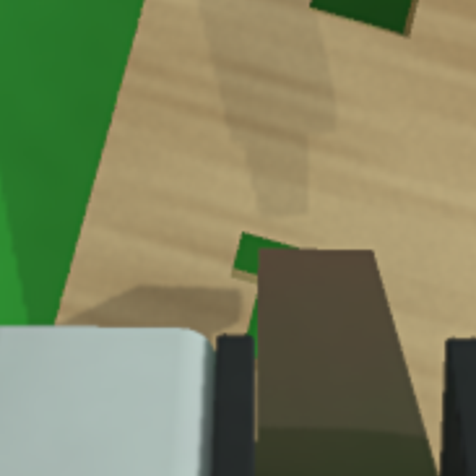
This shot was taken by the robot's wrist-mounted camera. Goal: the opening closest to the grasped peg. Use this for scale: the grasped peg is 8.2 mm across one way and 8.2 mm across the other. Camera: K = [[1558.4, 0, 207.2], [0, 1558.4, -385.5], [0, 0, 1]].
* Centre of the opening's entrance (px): (285,310)
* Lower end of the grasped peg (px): (315,308)
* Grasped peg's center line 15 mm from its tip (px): (323,374)
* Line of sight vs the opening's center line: 16.1°
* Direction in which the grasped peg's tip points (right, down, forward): [0.04, 0.17, 0.99]
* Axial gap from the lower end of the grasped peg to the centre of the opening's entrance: 6.8 mm
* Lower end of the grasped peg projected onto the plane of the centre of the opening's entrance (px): (307,282)
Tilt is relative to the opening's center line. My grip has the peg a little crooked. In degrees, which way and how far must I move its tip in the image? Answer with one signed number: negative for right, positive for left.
3.3°
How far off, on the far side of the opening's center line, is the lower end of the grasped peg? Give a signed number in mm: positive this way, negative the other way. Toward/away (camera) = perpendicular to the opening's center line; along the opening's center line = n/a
-1.4
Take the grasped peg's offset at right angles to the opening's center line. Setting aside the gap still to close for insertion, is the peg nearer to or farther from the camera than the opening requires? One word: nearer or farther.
nearer
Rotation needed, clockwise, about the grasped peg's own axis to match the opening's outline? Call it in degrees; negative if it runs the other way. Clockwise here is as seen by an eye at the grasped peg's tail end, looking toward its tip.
15.4
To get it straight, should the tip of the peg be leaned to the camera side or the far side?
Lean it 2.1° to the camera side.
